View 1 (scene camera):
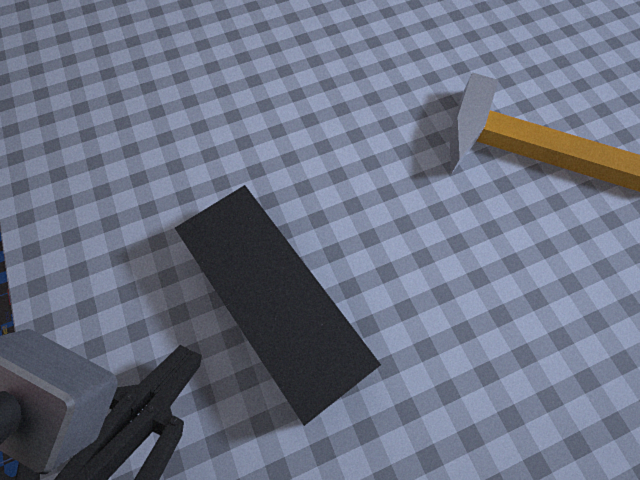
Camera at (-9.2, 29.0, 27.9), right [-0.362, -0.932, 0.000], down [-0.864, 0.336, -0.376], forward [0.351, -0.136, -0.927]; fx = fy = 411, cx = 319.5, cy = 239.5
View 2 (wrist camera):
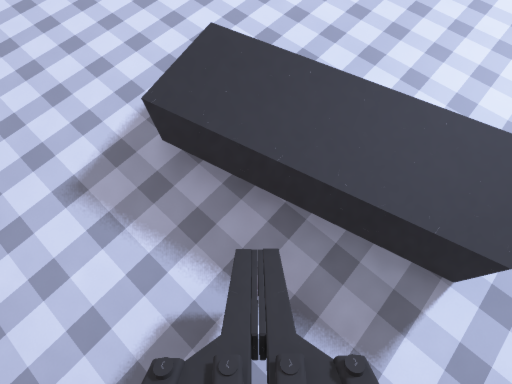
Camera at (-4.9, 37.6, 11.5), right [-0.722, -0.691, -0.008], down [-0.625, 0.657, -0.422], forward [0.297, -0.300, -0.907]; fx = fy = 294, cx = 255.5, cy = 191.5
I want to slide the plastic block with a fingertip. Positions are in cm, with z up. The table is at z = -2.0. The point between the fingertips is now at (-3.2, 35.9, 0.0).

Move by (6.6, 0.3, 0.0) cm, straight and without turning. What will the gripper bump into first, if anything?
Nothing
